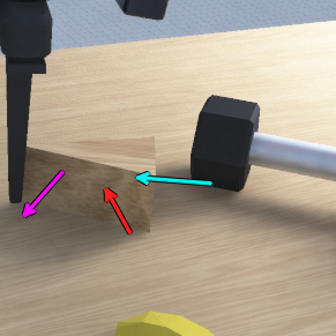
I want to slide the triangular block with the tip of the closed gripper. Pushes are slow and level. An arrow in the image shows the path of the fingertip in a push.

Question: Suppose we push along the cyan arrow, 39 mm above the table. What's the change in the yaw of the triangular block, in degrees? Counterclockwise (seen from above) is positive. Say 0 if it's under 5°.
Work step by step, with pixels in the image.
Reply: The push goes from (210, 183) to (138, 177).
In the image, it goes mostly left.
The center of mass is at (108, 180). Projected to the push's height, it's at (109, 157).
The push's line passes below the center of mass.
Pushing left, below the center of mass, turns it clockwise.
Answer: -14
